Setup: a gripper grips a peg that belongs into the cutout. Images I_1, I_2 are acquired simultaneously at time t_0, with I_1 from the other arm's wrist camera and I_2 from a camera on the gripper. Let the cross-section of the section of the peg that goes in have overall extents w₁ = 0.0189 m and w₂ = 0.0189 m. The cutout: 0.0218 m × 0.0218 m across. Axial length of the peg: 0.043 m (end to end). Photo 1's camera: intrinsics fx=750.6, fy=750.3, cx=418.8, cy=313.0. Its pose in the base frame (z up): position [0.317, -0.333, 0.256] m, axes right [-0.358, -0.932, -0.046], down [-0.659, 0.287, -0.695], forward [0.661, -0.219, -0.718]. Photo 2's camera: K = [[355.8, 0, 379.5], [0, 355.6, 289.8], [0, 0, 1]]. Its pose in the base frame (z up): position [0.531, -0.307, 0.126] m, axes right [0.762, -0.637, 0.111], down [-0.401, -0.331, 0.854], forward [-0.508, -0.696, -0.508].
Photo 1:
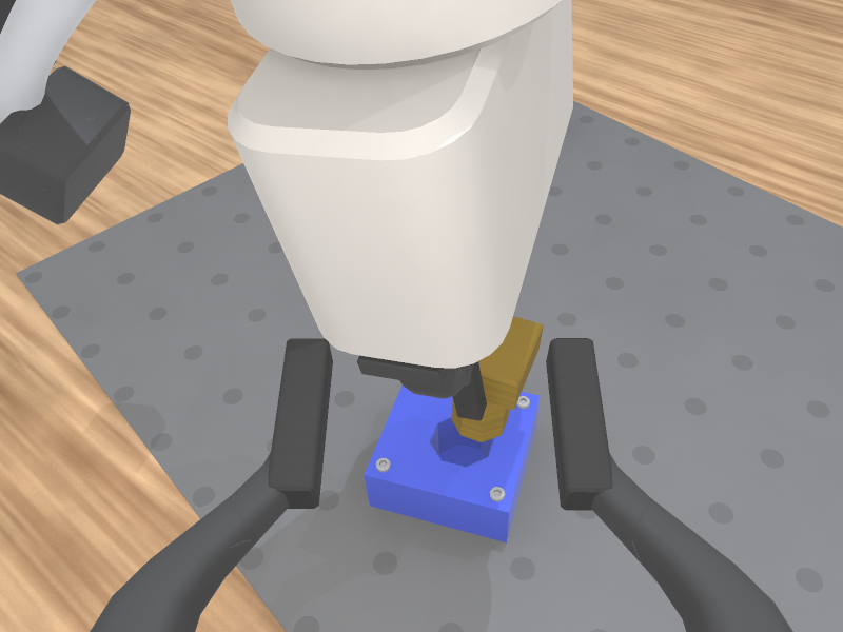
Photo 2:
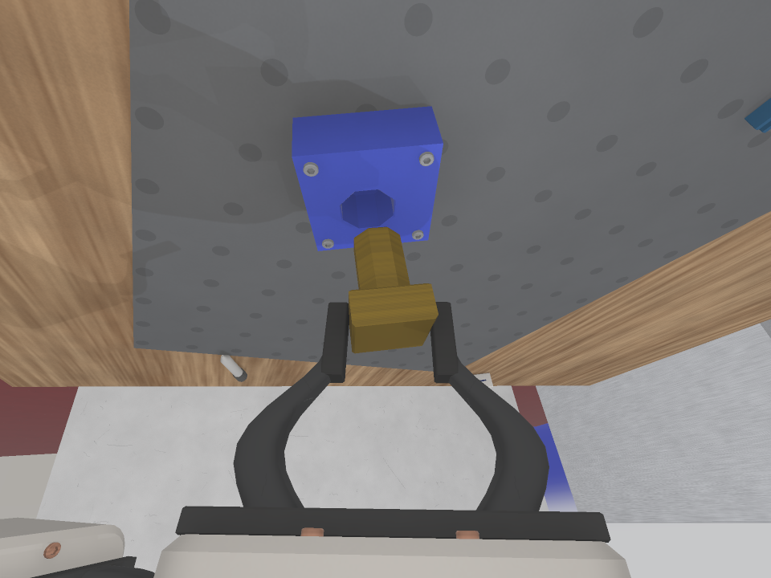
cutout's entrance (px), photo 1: (462, 438)
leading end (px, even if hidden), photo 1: (479, 420)
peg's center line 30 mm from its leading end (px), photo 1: (485, 366)
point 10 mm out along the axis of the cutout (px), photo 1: (462, 423)
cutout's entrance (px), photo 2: (368, 211)
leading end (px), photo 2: (376, 240)
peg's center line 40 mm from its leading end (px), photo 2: (390, 329)
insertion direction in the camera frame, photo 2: [-0.11, -0.85, 0.51]
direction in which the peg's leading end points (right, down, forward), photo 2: [-0.14, -0.88, 0.46]
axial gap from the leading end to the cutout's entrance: 11 mm
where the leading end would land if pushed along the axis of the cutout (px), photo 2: (373, 220)
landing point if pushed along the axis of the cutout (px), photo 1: (479, 438)
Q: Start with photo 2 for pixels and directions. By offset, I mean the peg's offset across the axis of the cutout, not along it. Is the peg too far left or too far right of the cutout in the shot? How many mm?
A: Right, 2 mm
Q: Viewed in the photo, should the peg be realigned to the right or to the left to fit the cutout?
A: Left
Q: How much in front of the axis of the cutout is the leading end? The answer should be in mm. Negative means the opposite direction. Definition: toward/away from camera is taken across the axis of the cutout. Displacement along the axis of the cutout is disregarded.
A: -6
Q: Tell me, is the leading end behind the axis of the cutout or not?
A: yes
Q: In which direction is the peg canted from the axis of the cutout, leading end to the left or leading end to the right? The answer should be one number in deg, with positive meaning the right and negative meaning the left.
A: -1
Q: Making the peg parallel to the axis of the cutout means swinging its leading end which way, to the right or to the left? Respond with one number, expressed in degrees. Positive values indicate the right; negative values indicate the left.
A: 1
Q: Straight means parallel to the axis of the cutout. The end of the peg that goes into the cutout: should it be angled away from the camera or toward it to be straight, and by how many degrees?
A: Away from the camera, 3°
